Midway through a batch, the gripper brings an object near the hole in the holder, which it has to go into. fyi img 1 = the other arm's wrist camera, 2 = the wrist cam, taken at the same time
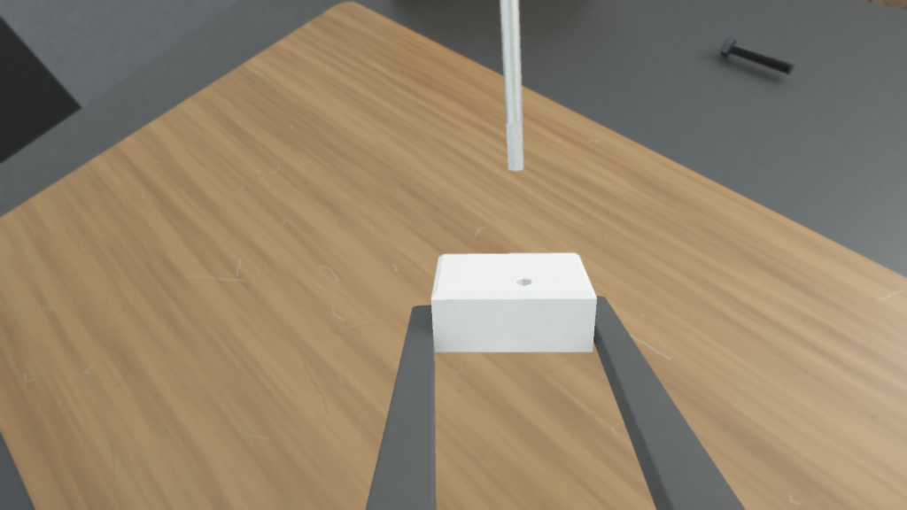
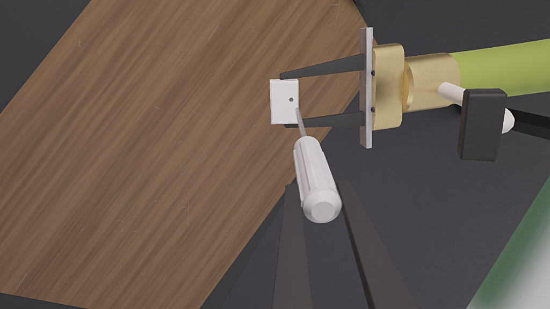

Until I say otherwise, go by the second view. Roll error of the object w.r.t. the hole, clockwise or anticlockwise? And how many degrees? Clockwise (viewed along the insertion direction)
Unclear from this view: probably between 27° clockwise and 9° anticlockwise. I'd look again from closer, or from another side.
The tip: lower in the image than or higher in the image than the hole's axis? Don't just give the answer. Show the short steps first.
Tip at [296, 109], hole at [291, 99]
Gap along the axis ≈ 28.8 mm
Pushed straight in, it lands at [294, 102]
Its miss has a component of 2.6 px toward the bottom of the picture
Scale that way ≈ 1.12 px/mm
Offset = 2.6 / 1.12 = 2.3 mm
=> lower
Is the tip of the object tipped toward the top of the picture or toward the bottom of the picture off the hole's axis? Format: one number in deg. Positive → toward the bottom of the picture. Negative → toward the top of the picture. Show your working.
Tip at [296, 109]
50 mm back along its center line: [302, 129]
If it were straight, that would be at [301, 125]
The difference has a component of 4.0 px toward the bottom of the picture
At about 1.46 px/mm, that's 4.0 / 1.46 = 2.7 mm
Its rear end leans asin(2.7 / 50) = 3° that way, so its tip points toward the top of the picture
=> -3
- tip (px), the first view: [516, 169]
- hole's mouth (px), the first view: [523, 281]
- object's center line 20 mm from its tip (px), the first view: [512, 72]
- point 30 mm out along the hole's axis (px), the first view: [526, 159]
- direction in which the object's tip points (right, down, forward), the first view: [0.09, 0.91, 0.39]
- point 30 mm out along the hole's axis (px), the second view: [292, 106]
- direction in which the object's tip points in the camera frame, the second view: [-0.01, -0.39, 0.92]
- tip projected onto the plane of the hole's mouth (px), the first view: [514, 287]
